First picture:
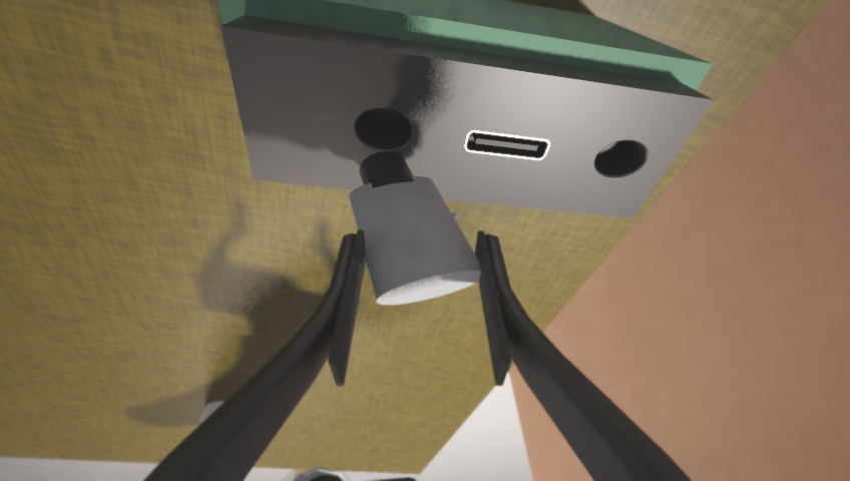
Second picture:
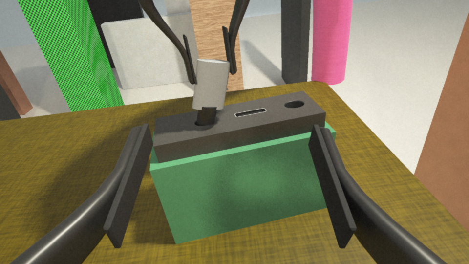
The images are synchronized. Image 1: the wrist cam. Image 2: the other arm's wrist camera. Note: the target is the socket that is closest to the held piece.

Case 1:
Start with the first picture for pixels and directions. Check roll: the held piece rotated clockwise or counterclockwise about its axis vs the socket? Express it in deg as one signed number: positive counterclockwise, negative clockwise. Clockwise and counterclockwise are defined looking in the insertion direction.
7
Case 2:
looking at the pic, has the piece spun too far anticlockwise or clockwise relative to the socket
anticlockwise
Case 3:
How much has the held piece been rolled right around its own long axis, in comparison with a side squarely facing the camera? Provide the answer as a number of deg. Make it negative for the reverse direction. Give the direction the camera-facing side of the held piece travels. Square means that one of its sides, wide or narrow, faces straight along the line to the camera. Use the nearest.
16
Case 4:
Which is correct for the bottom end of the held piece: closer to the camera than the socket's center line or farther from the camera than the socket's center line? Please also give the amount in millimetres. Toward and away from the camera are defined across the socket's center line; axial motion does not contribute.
farther, 10.2 mm
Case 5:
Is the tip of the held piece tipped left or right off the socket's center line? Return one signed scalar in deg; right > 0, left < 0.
-16
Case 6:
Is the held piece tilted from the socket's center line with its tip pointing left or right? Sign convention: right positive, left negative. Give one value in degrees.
-16
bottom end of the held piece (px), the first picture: [382, 166]
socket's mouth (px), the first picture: [383, 130]
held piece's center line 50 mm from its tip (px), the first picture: [429, 278]
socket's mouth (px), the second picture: [205, 121]
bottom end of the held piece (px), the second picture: [206, 121]
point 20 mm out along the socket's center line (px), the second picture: [201, 101]
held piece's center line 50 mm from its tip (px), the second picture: [214, 64]
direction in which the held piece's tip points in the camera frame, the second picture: [-0.18, 0.85, 0.50]
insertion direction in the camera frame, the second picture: [0.10, 0.84, 0.54]
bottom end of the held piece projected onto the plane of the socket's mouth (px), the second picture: [206, 126]
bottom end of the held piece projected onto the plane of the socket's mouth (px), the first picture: [383, 159]
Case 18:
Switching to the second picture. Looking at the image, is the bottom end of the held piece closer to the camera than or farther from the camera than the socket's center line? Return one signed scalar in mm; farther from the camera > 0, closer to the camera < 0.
-10.2
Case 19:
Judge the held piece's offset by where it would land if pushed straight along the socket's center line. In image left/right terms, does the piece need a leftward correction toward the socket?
Yes
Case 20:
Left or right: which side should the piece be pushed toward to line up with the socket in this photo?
left
